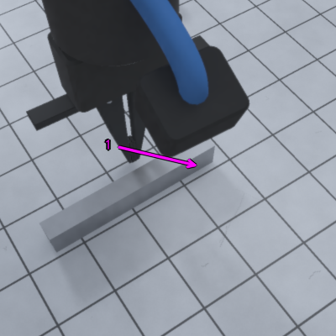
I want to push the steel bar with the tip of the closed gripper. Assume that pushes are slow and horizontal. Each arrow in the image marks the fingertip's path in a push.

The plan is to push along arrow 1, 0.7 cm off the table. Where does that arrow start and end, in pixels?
From (119, 147) to (194, 165)

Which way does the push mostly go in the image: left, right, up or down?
right

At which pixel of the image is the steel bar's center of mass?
(131, 190)

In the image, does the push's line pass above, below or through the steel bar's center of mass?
Above it

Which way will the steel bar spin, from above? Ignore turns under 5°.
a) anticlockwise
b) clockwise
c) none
b
